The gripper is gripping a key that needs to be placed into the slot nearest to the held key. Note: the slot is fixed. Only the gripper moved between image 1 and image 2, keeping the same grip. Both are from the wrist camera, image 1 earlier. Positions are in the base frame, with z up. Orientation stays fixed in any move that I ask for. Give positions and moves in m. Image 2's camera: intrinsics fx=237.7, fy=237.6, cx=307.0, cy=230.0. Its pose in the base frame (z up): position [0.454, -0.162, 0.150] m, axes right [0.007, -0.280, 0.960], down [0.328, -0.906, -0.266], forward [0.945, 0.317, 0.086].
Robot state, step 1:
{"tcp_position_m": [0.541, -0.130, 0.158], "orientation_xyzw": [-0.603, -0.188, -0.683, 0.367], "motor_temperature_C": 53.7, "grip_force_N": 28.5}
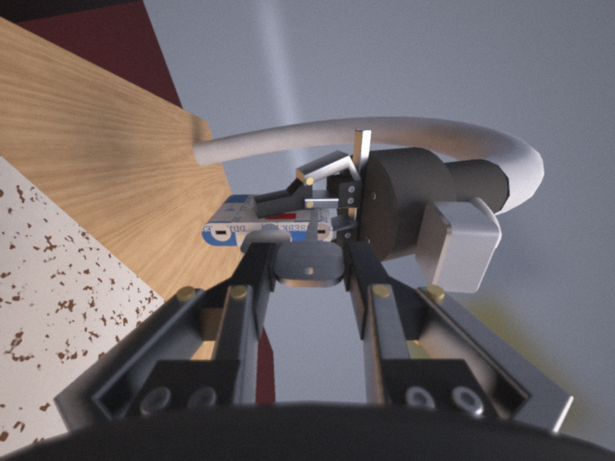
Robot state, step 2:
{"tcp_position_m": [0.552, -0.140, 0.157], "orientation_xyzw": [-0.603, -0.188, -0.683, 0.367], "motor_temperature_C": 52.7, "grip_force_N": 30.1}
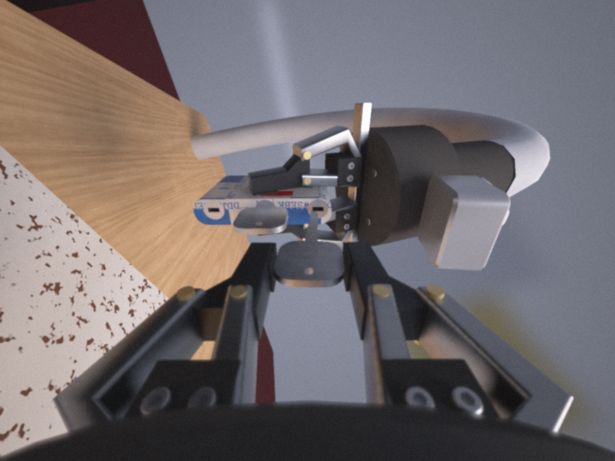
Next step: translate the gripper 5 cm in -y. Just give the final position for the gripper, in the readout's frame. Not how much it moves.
[0.552, -0.190, 0.157]

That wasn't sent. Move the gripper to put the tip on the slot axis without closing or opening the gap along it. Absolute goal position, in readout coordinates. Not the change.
[0.551, -0.140, 0.160]

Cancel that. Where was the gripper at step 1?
[0.541, -0.130, 0.158]
